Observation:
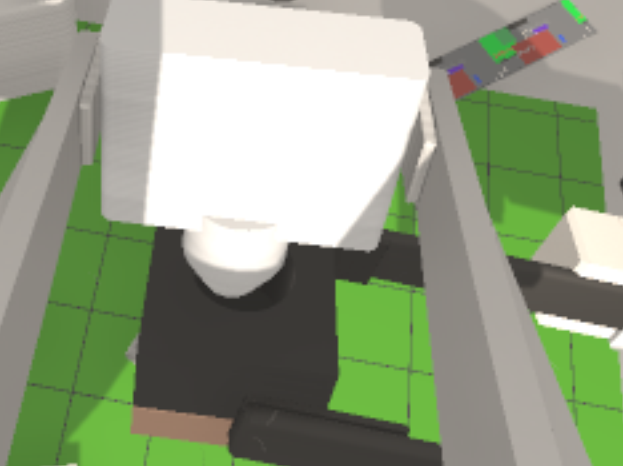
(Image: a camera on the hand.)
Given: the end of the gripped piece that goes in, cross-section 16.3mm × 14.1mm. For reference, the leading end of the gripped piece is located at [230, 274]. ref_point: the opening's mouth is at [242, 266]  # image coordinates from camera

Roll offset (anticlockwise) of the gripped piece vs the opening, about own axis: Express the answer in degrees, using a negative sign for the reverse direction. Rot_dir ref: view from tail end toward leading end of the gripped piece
-1

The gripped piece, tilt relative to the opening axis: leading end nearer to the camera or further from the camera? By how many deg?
Nearer, 1°

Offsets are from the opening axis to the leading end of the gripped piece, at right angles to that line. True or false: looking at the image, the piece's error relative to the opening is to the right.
False

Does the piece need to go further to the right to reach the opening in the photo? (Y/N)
Y

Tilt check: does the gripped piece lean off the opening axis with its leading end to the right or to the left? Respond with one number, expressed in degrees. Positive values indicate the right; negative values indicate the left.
1

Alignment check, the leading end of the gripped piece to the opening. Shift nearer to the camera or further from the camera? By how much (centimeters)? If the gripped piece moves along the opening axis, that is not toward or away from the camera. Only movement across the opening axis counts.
Further, 0.8 cm

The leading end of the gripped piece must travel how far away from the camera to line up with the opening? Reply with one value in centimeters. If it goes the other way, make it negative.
0.8

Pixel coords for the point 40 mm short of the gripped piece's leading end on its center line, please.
[261, 50]

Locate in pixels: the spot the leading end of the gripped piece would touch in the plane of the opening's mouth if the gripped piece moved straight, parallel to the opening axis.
[224, 304]

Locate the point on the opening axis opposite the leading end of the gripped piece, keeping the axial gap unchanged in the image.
[248, 235]
